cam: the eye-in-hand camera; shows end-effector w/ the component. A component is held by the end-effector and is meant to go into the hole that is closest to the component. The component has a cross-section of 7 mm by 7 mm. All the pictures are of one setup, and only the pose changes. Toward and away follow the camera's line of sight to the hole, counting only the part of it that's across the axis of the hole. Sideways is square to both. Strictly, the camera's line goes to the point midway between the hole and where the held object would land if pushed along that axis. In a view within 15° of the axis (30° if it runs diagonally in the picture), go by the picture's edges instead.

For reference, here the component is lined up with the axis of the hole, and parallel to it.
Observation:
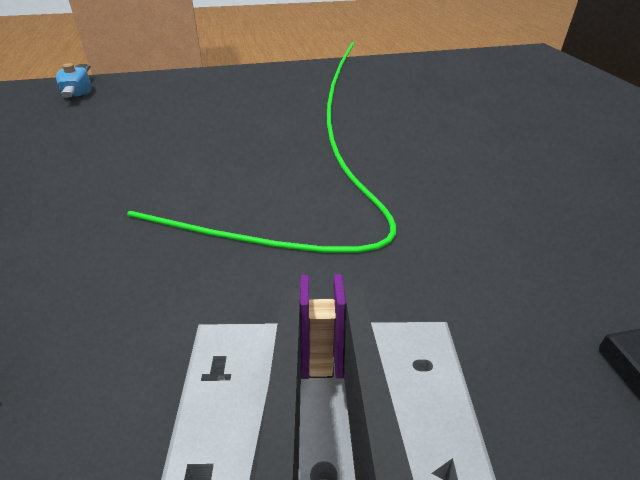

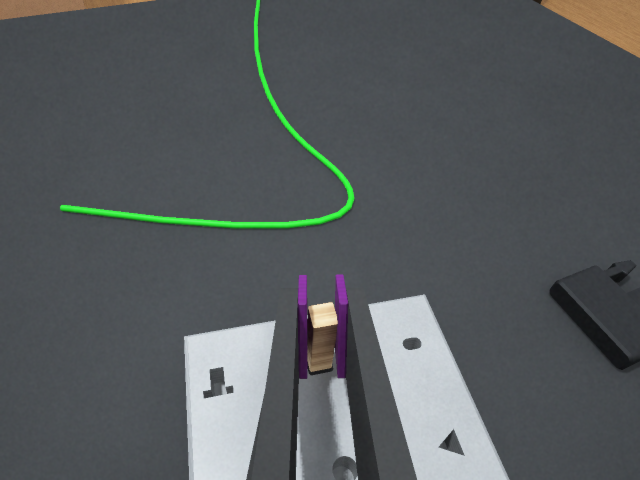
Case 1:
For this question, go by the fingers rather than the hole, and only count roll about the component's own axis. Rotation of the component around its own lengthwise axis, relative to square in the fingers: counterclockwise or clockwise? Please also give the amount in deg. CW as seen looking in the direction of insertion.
12 deg counterclockwise
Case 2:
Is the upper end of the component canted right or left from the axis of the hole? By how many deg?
0 deg
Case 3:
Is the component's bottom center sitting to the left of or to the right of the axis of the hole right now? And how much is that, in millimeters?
0.1 mm left
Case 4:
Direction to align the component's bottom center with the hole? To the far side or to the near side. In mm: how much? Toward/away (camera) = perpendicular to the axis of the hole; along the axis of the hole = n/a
0.1 mm to the near side
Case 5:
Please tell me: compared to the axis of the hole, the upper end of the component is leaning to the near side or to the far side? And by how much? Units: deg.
0 deg
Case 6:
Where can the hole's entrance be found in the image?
(318, 361)

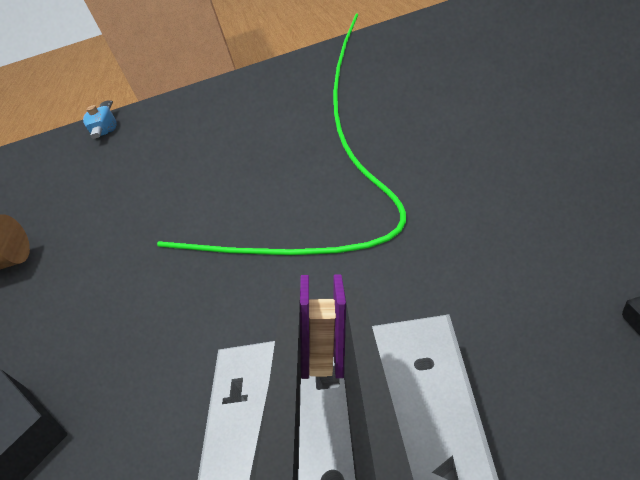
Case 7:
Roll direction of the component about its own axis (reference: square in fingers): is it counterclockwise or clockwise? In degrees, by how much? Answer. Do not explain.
0 deg
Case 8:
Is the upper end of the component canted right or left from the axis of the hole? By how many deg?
14 deg right
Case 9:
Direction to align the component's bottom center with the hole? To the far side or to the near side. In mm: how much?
2.2 mm to the far side
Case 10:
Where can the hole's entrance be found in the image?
(327, 377)

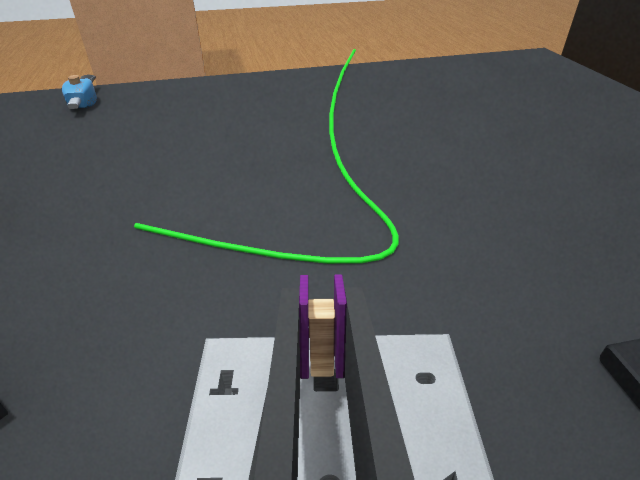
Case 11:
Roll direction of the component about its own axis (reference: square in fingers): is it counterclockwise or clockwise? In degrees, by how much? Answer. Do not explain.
0 deg
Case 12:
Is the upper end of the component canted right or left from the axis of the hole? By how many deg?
1 deg left
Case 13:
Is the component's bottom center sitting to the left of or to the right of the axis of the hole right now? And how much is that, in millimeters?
1.2 mm left
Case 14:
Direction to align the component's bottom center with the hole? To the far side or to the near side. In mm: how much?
0.7 mm to the near side
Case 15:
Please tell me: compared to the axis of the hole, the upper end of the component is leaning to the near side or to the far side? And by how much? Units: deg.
0 deg
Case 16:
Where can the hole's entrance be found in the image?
(325, 380)

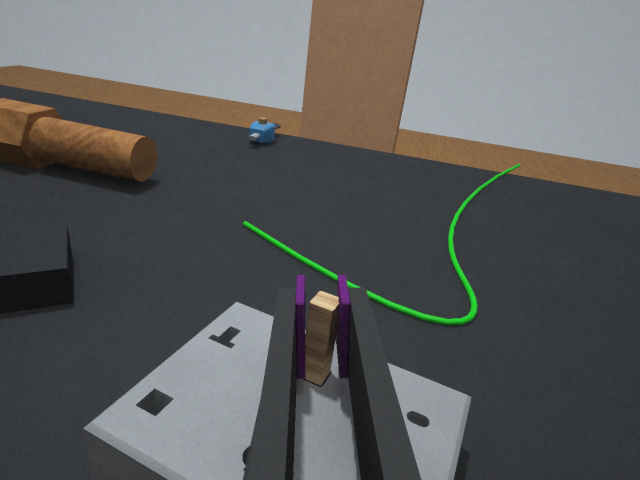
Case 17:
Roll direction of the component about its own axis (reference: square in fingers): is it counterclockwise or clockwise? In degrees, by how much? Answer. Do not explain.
27 deg clockwise
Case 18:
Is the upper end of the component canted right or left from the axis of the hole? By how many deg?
0 deg
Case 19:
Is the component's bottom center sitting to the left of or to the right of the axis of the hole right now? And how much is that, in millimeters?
0.0 mm
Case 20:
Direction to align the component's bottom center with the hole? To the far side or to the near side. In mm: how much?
0.1 mm to the far side
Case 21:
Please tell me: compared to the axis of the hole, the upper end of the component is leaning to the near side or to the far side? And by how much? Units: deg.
0 deg
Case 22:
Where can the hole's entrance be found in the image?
(315, 373)

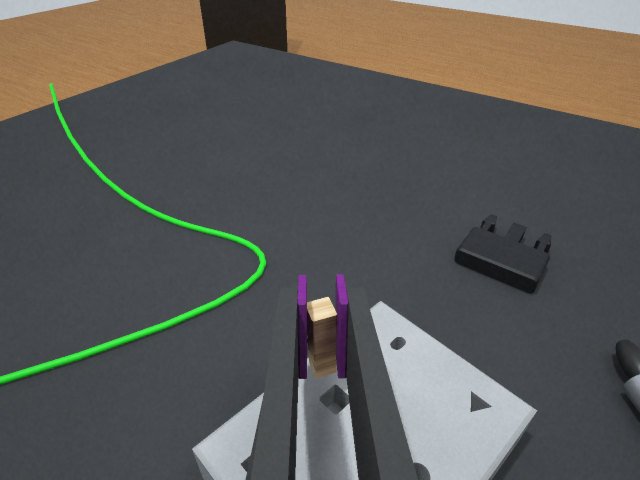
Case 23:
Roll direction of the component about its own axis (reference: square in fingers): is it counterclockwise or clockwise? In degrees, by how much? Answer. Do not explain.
17 deg counterclockwise
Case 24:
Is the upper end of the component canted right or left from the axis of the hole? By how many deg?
2 deg left
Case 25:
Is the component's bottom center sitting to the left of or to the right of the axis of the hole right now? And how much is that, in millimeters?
4.4 mm left
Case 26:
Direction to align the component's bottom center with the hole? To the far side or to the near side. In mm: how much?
4.1 mm to the near side
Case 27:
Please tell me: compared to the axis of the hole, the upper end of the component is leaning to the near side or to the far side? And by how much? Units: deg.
0 deg
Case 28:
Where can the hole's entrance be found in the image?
(335, 399)

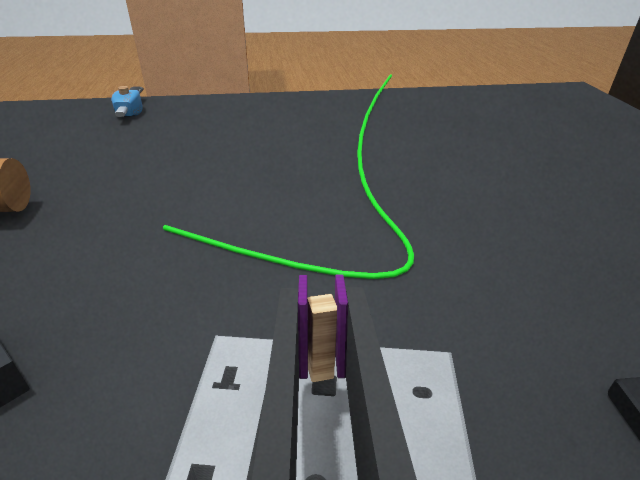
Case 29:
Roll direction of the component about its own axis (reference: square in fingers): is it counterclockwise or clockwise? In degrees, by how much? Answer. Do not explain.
12 deg counterclockwise
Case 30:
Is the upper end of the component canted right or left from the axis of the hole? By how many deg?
0 deg
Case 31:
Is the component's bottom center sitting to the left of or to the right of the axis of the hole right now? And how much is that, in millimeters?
1.4 mm left
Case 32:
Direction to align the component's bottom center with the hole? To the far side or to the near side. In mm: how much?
3.8 mm to the far side
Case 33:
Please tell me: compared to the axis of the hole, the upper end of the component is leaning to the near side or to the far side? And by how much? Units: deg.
5 deg to the far side
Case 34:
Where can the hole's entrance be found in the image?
(324, 384)

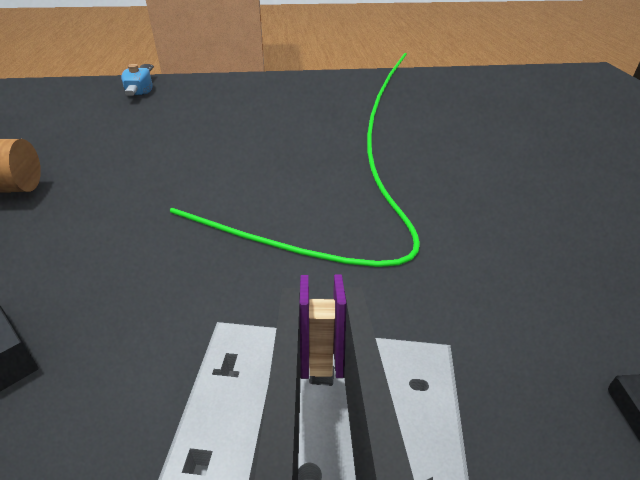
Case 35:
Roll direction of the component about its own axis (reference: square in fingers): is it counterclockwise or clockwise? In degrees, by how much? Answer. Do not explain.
2 deg clockwise
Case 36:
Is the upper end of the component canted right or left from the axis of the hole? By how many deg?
0 deg
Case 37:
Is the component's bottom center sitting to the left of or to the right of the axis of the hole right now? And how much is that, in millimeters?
0.4 mm left
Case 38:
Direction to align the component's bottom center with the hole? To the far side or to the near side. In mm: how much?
3.9 mm to the far side
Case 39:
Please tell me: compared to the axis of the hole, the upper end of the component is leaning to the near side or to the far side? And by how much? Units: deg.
0 deg
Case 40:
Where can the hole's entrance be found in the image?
(322, 374)
